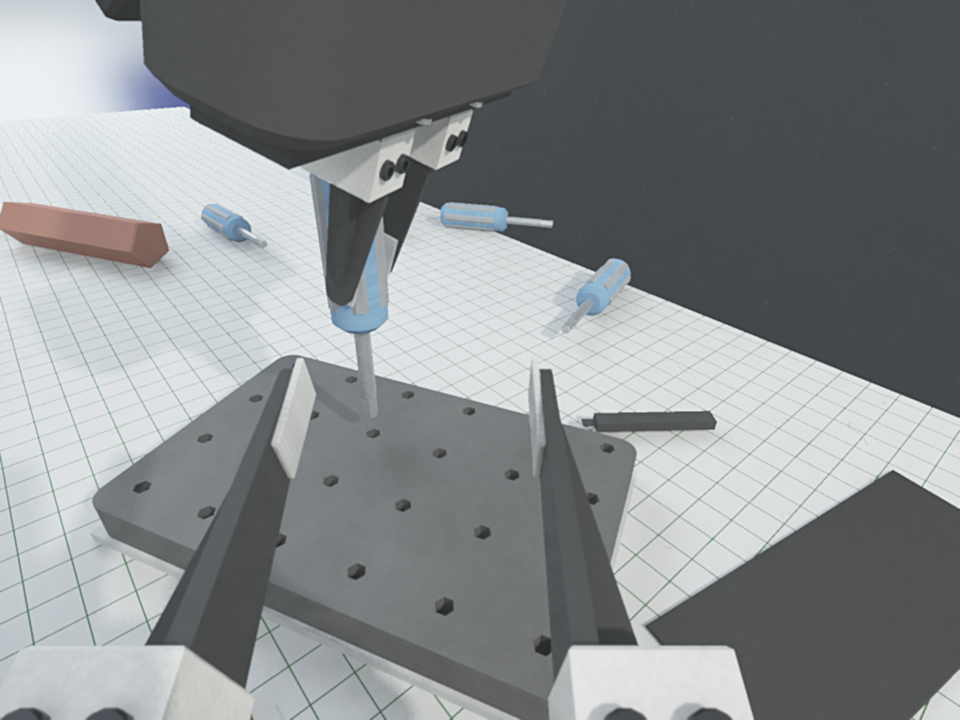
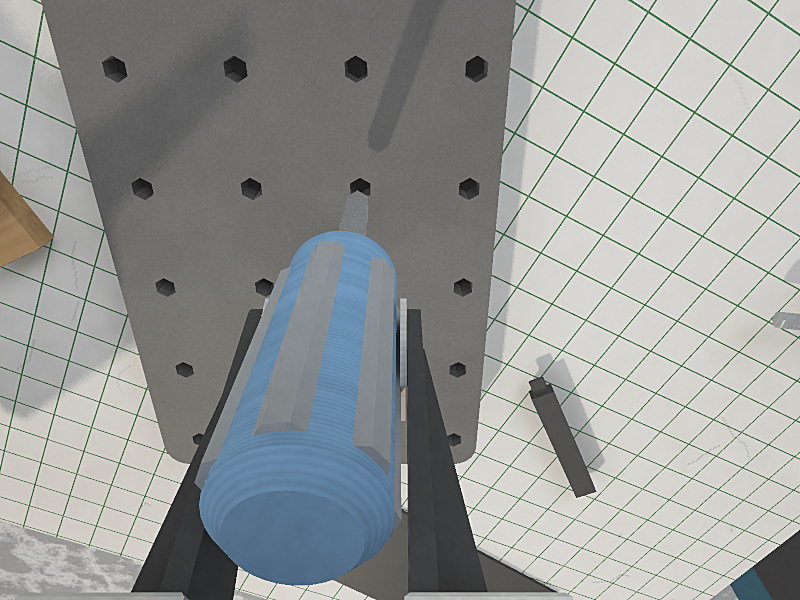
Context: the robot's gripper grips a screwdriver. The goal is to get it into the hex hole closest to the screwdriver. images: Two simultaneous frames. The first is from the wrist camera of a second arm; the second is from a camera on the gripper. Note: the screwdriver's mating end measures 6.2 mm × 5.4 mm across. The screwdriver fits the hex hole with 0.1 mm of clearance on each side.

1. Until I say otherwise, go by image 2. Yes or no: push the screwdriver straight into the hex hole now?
Yes. It's lined up and straight, so push it straight in.
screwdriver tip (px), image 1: (371, 414)
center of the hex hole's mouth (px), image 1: (373, 433)
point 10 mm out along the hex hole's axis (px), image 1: (371, 414)
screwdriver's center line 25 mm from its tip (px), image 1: (365, 362)
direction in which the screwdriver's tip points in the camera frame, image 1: [-0.02, 0.84, 0.53]
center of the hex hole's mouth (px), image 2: (360, 189)
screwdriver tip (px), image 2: (357, 201)
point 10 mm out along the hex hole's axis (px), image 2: (358, 201)
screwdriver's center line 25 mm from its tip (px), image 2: (350, 239)
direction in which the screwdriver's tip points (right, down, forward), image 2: [0.00, -0.49, 0.87]
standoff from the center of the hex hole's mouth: 10.2 mm
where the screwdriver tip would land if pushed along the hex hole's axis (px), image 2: (360, 189)
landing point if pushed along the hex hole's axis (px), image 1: (373, 433)
